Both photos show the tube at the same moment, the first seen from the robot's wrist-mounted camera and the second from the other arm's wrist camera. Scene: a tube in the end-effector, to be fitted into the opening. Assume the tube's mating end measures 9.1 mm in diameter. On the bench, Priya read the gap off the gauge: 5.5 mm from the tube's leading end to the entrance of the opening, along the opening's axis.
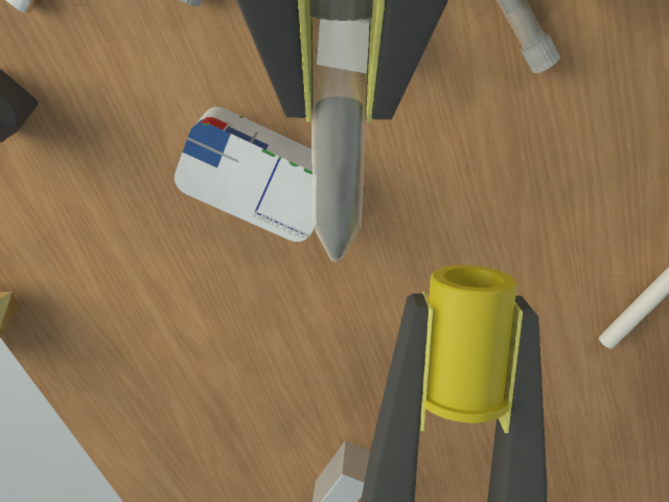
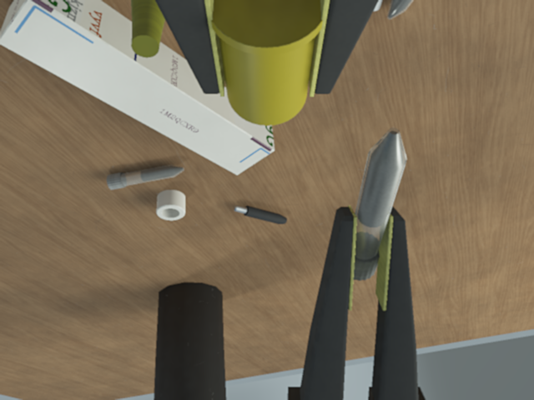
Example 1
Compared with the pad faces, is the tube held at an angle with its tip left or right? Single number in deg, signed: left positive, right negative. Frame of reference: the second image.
0

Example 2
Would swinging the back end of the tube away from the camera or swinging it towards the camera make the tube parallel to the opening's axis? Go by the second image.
away

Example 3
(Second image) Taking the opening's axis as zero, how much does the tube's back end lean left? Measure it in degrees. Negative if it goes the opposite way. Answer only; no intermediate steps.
-5

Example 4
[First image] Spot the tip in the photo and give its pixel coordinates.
(336, 258)

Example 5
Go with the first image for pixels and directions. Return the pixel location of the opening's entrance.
(473, 277)

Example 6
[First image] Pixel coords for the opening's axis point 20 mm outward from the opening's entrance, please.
(482, 182)

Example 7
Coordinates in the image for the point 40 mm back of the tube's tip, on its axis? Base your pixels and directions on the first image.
(340, 54)

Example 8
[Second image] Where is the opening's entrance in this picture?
(266, 91)

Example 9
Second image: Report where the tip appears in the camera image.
(394, 131)

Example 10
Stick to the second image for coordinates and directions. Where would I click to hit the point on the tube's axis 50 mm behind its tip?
(361, 252)

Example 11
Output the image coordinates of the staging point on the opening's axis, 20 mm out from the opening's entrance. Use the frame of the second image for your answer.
(266, 134)

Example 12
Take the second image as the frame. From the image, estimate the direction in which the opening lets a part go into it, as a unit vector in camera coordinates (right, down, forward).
[0.00, -0.34, -0.94]

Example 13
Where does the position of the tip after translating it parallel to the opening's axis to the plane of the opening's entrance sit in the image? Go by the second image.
(400, 118)

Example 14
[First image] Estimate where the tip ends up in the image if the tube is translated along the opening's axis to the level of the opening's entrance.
(335, 285)

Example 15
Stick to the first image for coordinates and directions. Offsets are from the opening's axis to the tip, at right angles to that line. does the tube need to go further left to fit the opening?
no
